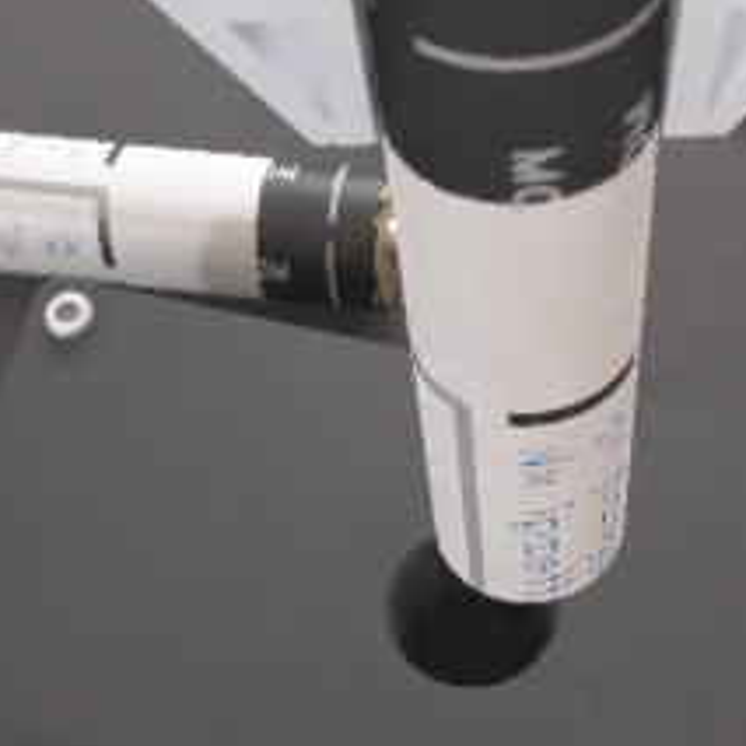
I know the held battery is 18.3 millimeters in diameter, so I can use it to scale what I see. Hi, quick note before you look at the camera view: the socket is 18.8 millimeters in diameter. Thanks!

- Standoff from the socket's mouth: 22 mm
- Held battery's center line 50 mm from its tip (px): (518, 80)
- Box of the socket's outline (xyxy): [389, 531, 555, 686]
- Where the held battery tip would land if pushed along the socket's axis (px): (530, 606)
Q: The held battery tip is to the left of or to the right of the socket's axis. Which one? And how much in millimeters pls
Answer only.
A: Right, 6 mm
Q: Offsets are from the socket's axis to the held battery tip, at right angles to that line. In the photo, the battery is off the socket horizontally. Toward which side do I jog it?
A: The left side
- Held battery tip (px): (529, 523)
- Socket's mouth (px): (472, 607)
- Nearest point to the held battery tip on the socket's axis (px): (462, 524)
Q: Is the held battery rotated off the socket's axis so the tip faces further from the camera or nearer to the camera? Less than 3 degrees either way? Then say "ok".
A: Nearer
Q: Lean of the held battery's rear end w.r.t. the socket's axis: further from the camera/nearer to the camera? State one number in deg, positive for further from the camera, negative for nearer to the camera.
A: 9
